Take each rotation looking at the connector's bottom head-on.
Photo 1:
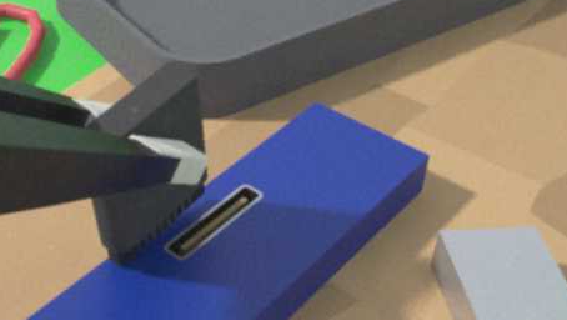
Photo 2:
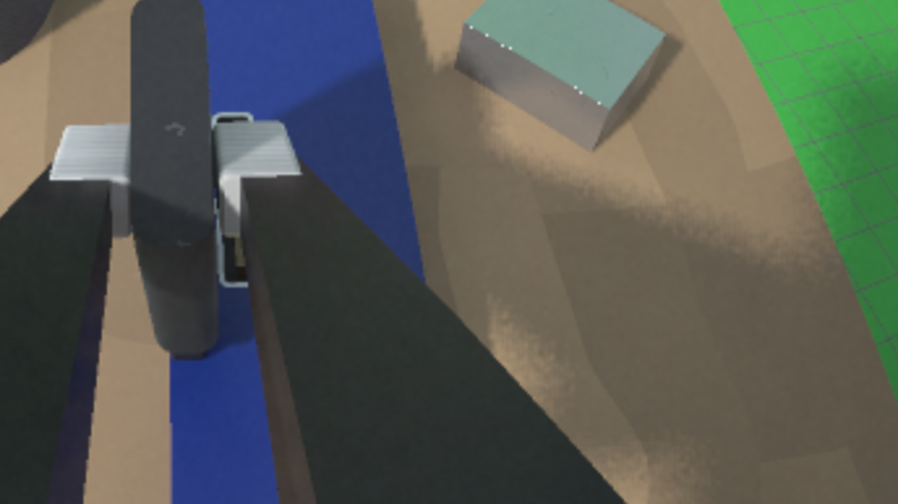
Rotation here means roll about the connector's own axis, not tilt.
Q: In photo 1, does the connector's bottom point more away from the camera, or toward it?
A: Away
